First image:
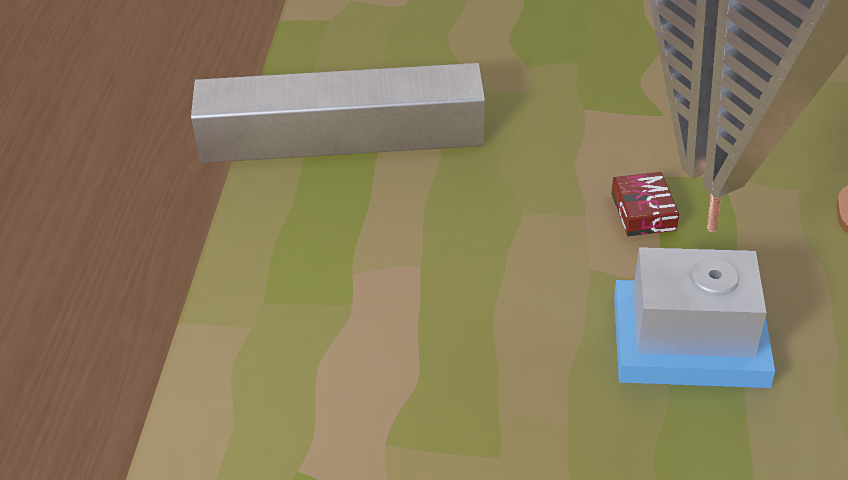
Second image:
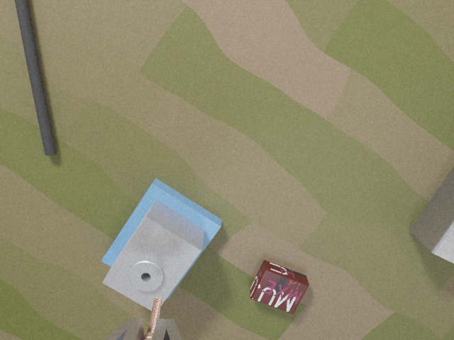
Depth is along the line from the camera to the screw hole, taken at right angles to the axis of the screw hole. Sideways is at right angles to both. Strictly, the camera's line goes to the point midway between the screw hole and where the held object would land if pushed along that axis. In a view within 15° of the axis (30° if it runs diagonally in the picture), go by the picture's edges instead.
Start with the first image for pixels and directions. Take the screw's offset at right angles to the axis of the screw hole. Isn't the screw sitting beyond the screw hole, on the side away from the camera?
Yes
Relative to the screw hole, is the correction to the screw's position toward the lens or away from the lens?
Toward the lens
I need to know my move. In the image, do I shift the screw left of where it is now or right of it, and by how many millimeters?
Right of it, 3 mm
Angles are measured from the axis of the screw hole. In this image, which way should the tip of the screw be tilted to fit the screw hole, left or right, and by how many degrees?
Left, 2.9 degrees
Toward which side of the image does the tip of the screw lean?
Right
